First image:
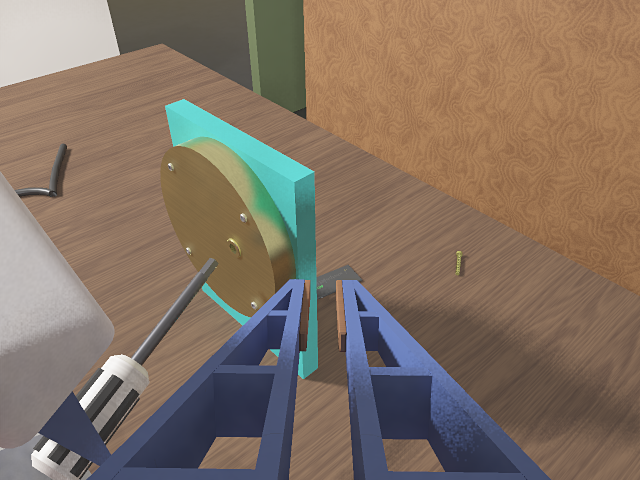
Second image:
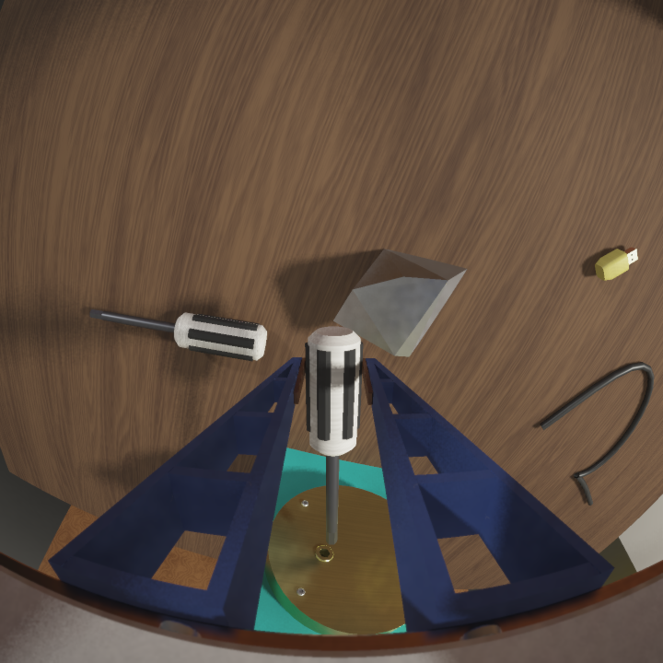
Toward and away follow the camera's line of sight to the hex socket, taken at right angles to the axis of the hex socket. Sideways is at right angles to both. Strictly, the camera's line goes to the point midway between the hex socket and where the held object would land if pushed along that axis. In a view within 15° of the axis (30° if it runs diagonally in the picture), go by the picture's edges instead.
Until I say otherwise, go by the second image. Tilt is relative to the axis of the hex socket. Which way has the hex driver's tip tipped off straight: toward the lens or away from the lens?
Toward the lens, by 2°.

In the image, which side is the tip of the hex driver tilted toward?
Right
